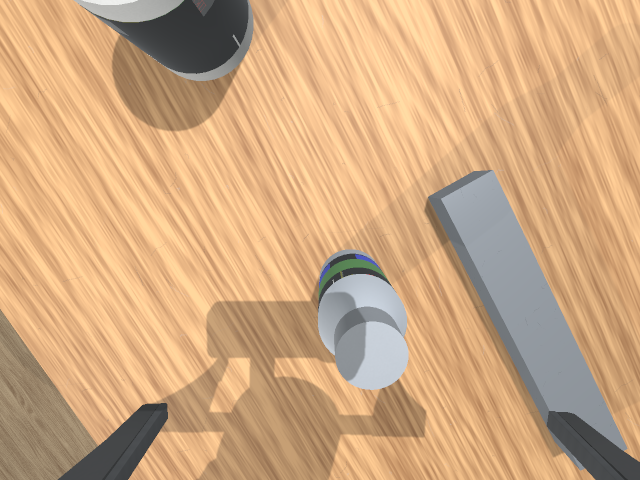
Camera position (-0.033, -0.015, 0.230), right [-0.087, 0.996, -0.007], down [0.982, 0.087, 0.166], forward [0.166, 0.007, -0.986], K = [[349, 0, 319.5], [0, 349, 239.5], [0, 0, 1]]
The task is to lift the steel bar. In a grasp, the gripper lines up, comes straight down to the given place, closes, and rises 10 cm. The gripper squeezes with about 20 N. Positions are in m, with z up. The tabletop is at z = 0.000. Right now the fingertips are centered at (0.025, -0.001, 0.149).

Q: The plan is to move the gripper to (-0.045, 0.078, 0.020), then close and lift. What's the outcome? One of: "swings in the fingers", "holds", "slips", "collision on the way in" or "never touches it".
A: slips

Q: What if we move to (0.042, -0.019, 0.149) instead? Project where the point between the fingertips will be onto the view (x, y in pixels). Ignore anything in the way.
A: (278, 467)

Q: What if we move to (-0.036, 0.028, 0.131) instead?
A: (476, 184)

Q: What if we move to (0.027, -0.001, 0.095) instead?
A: (343, 331)

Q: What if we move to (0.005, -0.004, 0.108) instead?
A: (343, 290)
